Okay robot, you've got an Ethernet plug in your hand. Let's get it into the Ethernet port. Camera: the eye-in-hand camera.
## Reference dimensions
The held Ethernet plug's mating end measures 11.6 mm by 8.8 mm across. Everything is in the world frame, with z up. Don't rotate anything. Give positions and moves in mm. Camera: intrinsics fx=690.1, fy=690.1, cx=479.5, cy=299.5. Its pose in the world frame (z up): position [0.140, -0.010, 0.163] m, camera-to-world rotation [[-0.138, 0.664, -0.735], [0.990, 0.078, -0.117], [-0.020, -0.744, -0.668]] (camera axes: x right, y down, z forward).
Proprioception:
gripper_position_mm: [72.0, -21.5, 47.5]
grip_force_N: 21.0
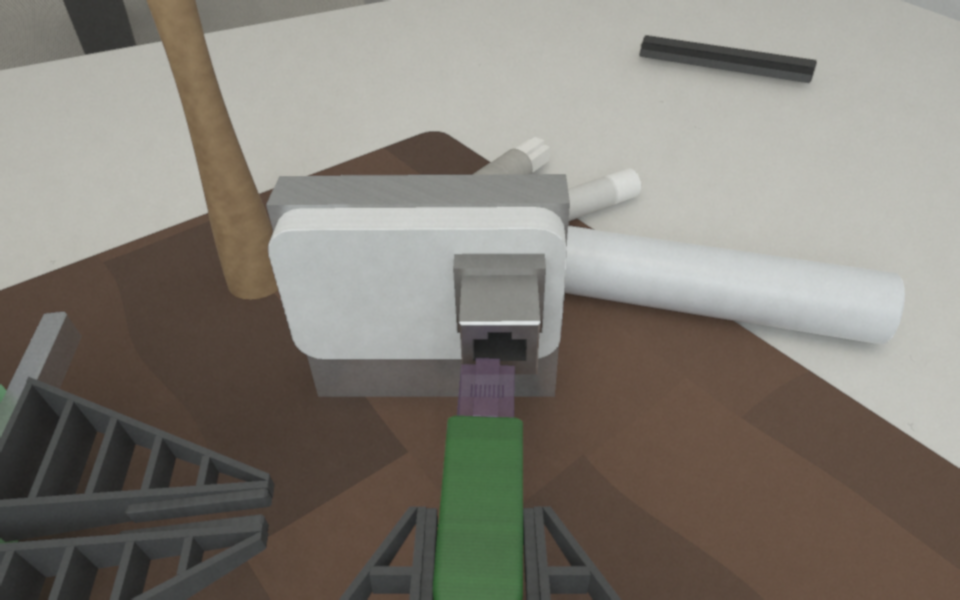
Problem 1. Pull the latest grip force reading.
21.0 N
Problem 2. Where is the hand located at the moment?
[72.0, -21.5, 47.5]
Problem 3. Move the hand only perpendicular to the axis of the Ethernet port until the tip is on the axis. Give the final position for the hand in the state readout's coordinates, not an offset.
[71.7, -18.9, 50.2]
